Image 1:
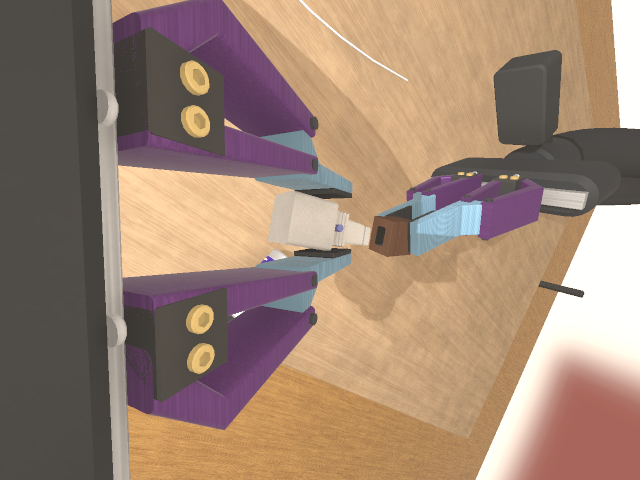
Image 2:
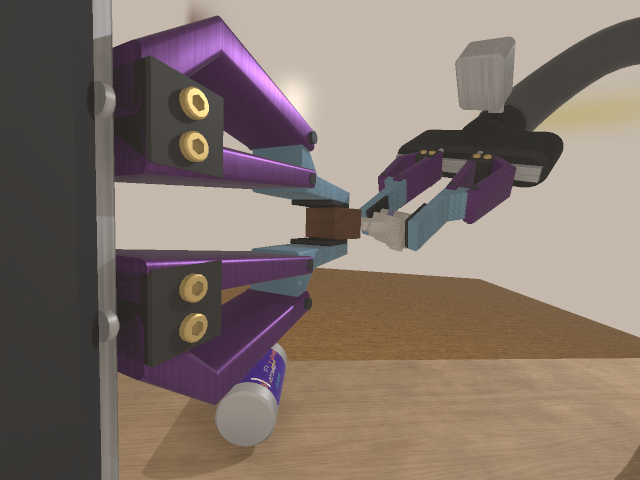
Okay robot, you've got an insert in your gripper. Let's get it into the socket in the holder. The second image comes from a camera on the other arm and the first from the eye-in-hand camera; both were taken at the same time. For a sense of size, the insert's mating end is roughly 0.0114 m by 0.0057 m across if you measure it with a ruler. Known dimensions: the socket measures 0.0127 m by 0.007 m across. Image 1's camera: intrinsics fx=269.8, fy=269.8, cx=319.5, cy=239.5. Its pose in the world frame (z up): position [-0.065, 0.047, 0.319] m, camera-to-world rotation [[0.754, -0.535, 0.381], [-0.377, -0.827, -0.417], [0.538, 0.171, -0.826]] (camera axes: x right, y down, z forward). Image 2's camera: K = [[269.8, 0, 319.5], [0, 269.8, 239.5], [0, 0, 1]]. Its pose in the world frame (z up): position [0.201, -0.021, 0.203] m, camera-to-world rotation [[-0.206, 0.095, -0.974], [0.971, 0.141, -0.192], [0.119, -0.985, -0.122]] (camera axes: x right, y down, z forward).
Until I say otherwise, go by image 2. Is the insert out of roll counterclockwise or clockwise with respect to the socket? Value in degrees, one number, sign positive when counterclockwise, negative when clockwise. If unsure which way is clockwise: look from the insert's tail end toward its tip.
+12.6

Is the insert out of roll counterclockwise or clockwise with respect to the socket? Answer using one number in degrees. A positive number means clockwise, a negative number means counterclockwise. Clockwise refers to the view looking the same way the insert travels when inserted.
-12.6

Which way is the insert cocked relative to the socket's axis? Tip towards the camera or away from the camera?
away

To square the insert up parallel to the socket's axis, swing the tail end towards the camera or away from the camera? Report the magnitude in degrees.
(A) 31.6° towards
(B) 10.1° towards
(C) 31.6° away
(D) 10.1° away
D

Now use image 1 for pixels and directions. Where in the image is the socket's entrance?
(380, 236)

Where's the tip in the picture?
(366, 236)

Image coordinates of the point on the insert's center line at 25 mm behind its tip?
(334, 229)

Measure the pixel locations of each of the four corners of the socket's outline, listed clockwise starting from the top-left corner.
(378, 225), (385, 227), (382, 246), (374, 243)

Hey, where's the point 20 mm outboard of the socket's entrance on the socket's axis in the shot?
(356, 236)

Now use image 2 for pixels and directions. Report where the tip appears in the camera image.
(357, 223)

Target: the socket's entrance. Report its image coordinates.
(345, 223)

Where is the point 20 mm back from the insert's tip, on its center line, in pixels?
(377, 226)

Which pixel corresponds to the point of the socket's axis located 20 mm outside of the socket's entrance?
(363, 224)

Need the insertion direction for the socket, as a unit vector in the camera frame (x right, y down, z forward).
[-0.68, 0.02, -0.73]

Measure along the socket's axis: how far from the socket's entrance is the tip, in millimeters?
12.2 mm

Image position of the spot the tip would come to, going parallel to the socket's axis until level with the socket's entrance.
(345, 223)

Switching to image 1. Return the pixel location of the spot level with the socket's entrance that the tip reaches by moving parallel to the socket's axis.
(380, 236)
